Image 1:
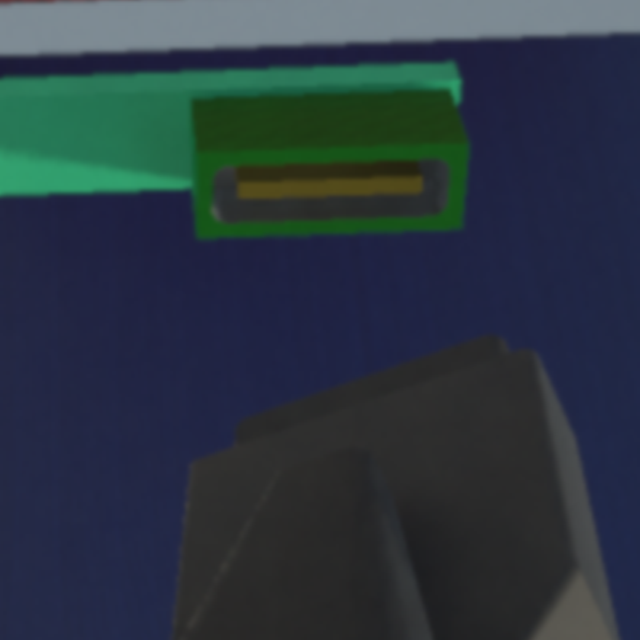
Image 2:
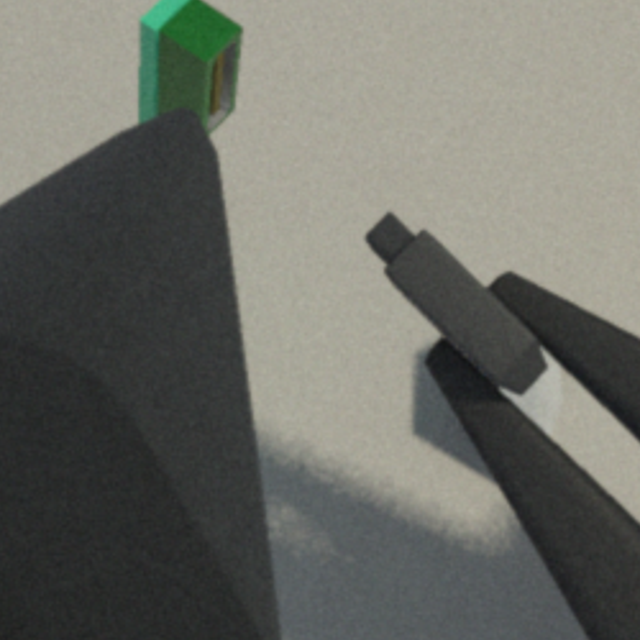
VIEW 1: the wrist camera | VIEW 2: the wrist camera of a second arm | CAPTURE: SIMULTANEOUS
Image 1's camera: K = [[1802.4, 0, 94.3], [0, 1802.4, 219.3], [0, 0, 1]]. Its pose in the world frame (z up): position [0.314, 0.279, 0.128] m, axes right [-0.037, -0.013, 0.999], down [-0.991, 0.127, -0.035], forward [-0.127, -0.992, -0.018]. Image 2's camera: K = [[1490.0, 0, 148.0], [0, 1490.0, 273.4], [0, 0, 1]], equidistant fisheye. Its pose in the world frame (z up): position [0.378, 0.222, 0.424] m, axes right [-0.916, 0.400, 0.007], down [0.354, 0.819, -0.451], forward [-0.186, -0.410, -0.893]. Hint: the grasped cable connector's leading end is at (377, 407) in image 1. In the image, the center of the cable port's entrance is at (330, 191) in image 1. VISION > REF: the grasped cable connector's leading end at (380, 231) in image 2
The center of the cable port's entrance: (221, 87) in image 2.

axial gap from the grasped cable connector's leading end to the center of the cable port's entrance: 4.8 cm
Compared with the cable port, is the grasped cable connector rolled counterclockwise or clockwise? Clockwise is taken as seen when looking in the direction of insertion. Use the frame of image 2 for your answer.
counterclockwise
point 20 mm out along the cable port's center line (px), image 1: (351, 289)
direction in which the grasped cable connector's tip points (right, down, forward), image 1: [0.11, -0.46, 0.88]
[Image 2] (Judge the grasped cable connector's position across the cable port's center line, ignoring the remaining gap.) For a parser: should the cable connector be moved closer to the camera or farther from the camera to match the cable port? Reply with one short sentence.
It should be moved farther from the camera.
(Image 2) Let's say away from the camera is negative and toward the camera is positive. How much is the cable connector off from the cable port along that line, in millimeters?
+2 mm
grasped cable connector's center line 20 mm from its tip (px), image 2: (448, 298)
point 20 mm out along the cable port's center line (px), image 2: (294, 137)
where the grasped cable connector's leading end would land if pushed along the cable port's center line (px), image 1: (323, 149)
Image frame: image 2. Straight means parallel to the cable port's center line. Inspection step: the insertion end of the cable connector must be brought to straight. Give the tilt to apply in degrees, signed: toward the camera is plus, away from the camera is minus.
-2°
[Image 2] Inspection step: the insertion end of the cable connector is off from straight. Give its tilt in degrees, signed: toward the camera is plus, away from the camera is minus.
2°
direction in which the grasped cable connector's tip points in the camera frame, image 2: [-0.68, -0.69, 0.22]
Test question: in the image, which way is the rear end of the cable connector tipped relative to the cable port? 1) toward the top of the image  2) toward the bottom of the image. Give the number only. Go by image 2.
2
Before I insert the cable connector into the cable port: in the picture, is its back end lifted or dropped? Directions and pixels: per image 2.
Dropped
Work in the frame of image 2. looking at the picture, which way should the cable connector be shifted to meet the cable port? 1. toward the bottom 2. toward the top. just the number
2
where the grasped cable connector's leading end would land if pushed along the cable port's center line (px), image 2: (204, 108)
